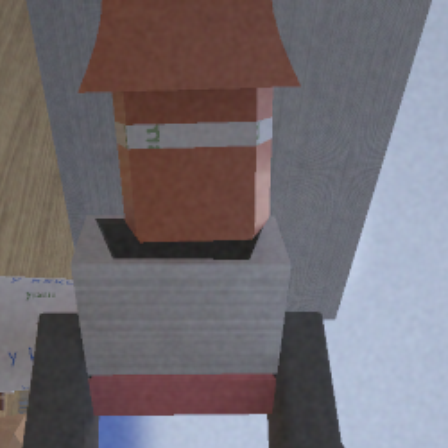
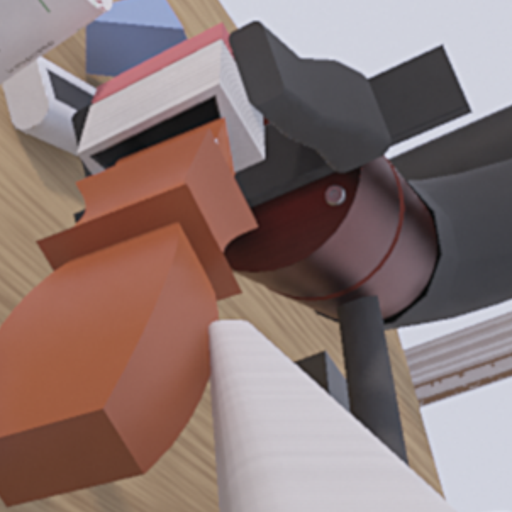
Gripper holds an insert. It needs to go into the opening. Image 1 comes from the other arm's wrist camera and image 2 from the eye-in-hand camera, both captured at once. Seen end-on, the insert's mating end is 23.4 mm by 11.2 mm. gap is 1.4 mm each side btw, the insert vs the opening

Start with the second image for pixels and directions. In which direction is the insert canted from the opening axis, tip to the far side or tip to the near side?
Far side
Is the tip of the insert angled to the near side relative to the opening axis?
No
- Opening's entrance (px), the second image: [170, 156]
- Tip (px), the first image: [196, 232]
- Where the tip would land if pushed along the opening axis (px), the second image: [184, 157]
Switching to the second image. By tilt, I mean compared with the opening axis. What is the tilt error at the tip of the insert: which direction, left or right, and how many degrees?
Right, 8°
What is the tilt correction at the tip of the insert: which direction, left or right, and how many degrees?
Left, 8°
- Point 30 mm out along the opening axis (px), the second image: [158, 248]
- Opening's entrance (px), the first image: [181, 237]
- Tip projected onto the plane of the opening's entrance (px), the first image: [196, 242]
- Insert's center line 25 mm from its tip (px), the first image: [189, 34]
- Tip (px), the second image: [184, 162]
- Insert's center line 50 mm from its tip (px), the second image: [124, 297]
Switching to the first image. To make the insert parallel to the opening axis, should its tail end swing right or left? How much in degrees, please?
Right, 2 degrees
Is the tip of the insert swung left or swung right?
It's swung right.
